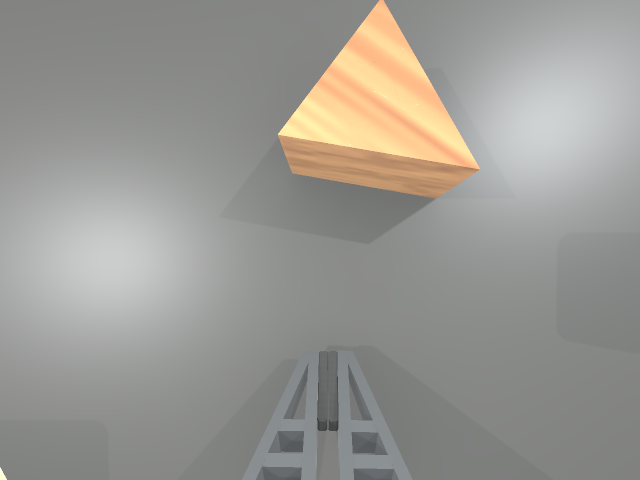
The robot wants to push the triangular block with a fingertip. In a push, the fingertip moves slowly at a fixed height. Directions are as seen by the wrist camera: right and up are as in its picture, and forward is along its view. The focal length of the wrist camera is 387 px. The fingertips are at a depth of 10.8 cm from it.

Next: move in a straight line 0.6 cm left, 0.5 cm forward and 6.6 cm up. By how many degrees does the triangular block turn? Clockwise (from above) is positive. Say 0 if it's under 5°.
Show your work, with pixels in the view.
The push goes from (328, 356) to (308, 123).
In the view, it goes mostly up.
The center of mass is at (370, 127). Projected to the push's height, it's at (367, 138).
The push's line passes left of the center of mass.
Pushing up, left of the center of mass, turns it clockwise.
Answer: 38

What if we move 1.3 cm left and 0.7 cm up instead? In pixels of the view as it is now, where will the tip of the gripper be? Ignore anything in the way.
(280, 331)

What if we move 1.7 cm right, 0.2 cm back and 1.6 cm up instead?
(390, 300)
